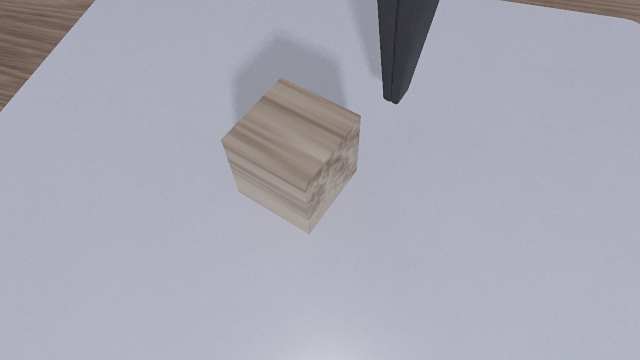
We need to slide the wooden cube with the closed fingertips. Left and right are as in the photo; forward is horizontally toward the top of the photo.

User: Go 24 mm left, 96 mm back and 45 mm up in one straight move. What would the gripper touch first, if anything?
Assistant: Nothing
